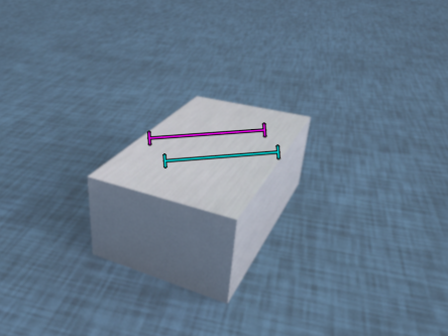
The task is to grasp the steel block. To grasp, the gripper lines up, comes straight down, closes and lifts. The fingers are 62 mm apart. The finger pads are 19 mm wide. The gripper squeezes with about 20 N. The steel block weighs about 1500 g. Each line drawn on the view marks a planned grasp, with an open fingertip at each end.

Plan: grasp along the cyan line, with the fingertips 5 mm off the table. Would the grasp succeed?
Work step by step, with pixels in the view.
Open fingertips: (164, 160) and (278, 152)
Way in: clear.
The fingers overlap it by 30 mm from their tips.
They meet a corner or a slope.
That's too steep for friction to hold.
Answer: No
